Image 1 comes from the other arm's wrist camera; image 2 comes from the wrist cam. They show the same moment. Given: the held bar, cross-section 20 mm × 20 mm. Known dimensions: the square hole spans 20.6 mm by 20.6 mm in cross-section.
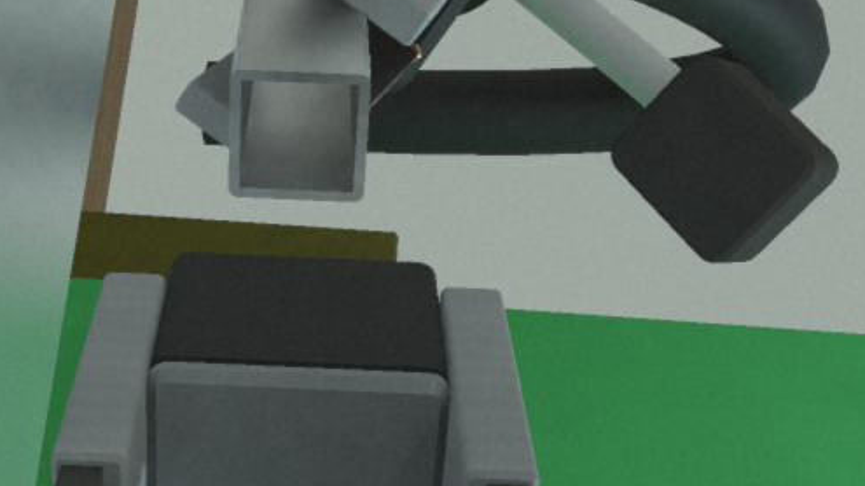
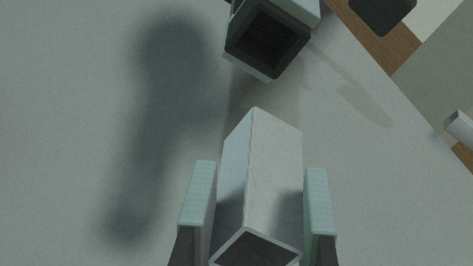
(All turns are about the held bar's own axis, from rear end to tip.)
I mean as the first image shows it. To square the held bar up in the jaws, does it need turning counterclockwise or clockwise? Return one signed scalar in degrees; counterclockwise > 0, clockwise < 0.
-30.7
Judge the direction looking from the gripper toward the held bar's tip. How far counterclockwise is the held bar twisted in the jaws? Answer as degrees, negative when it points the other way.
-30.7
